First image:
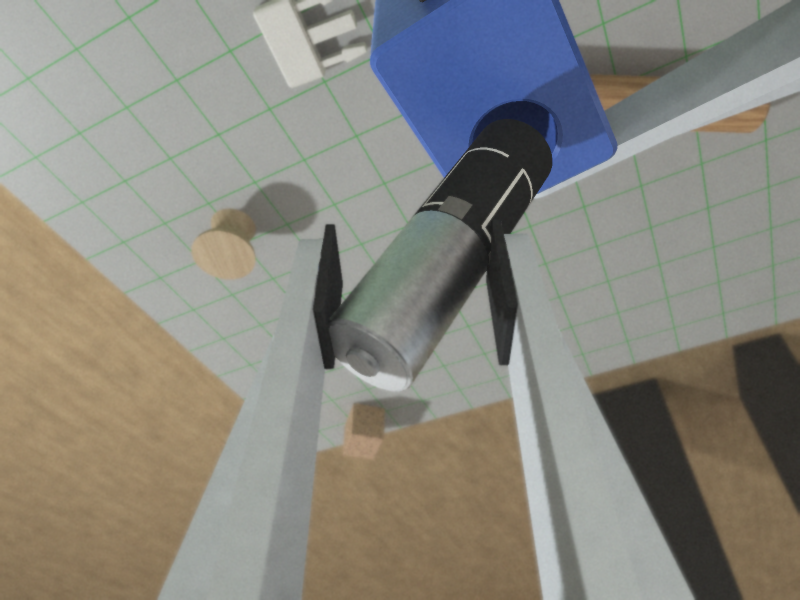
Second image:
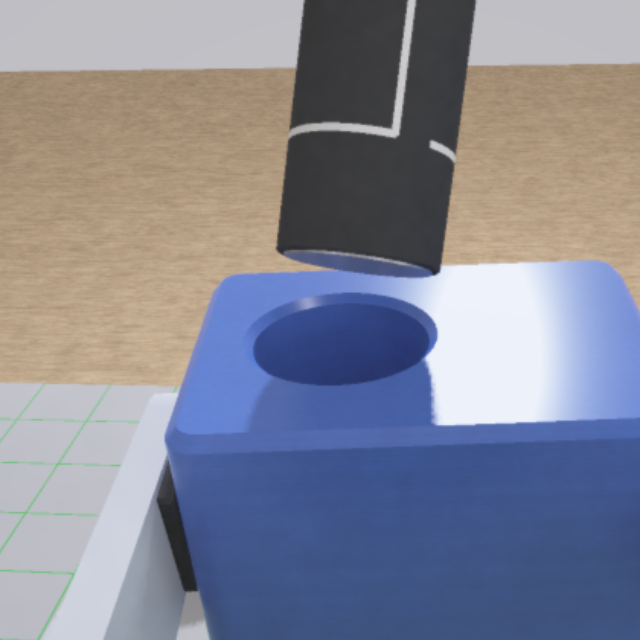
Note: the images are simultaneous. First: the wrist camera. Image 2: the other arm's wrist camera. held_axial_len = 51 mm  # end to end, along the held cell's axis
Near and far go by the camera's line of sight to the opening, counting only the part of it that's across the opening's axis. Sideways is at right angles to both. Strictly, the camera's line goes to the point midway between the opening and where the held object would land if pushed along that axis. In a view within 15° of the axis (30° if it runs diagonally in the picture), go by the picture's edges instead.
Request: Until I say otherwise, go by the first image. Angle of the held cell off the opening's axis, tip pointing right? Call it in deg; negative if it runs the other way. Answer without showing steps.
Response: 31.0
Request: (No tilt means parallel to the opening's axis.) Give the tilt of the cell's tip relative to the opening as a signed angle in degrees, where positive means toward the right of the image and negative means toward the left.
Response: +31.0°
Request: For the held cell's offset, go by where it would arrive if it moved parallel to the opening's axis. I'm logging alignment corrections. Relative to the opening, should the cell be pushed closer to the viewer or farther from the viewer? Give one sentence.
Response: It should be pushed farther from the viewer.
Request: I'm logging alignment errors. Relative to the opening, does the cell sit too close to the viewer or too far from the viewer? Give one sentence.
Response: It sits too close to the viewer.
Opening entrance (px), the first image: (515, 143)
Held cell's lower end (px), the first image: (515, 154)
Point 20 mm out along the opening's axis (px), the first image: (531, 204)
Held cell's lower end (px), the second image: (358, 265)
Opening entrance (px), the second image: (340, 335)
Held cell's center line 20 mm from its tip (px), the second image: (387, 25)
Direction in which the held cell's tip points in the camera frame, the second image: [-0.13, 0.99, 0.11]
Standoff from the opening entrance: 7 mm
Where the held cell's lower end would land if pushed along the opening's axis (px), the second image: (362, 333)
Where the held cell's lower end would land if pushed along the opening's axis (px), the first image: (510, 135)
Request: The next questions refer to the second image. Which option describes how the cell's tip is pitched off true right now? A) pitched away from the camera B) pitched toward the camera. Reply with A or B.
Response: B
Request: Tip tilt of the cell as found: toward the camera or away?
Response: As found, the tip is tilted 29.4° toward the camera.
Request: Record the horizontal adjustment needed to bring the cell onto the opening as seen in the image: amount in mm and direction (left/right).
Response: 2 mm left
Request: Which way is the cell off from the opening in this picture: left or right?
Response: right
